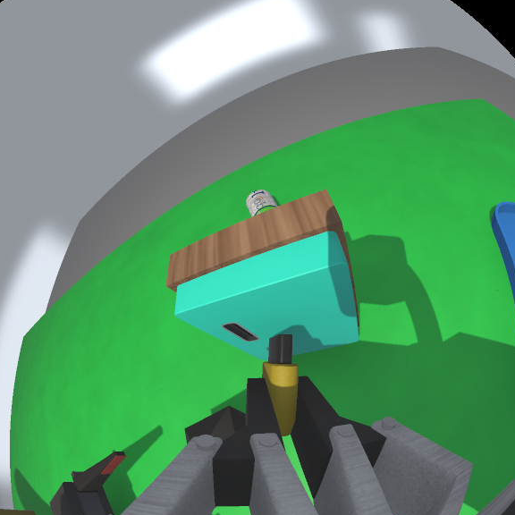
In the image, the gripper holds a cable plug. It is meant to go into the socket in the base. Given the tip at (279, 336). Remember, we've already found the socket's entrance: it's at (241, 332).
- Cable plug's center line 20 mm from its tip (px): (277, 385)
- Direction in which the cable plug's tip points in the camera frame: [0.05, -0.98, 0.18]
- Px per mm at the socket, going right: 2.2
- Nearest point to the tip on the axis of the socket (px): (242, 344)
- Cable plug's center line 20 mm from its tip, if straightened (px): (283, 385)
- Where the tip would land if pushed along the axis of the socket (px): (278, 324)
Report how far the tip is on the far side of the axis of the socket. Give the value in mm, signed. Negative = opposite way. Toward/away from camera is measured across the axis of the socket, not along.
-6.7
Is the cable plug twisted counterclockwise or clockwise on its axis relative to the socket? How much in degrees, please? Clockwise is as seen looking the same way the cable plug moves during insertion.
Clockwise, 31 degrees
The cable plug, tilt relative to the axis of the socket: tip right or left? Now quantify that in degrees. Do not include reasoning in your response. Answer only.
Right, 6 degrees
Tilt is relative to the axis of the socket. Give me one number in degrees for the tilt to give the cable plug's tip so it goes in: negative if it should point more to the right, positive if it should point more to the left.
+6°
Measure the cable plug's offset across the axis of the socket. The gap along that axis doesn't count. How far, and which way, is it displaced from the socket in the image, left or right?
16.0 mm right
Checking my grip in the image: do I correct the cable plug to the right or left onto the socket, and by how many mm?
Left, 16.0 mm
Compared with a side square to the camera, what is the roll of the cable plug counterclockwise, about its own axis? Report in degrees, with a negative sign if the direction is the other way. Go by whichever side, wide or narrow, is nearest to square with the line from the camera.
-12
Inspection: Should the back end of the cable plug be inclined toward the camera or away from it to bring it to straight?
The back end should be inclined 15° toward the camera.
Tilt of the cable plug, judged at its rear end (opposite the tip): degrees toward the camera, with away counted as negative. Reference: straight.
-15°
